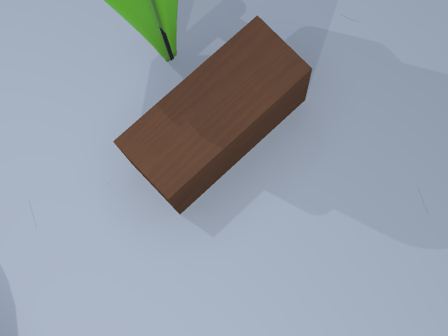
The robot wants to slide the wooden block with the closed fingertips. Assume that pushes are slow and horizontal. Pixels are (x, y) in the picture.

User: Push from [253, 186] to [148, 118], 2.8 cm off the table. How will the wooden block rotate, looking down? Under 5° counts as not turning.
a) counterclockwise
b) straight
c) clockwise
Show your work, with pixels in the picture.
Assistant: In the picture, it goes mostly left.
The center of mass is at [217, 119]. Projected to the push's height, it's at [215, 113].
The push's line passes below the center of mass.
Pushing left, below the center of mass, turns it clockwise.
Answer: c
